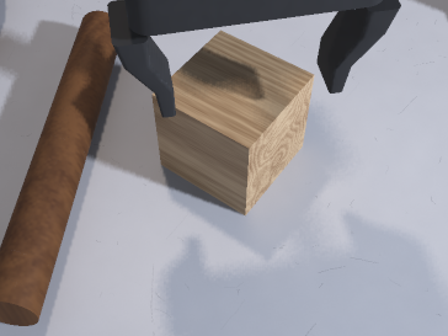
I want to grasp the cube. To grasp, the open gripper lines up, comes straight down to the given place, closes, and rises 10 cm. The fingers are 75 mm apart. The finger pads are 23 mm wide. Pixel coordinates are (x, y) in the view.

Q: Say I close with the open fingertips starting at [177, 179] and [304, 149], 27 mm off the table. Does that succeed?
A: No.
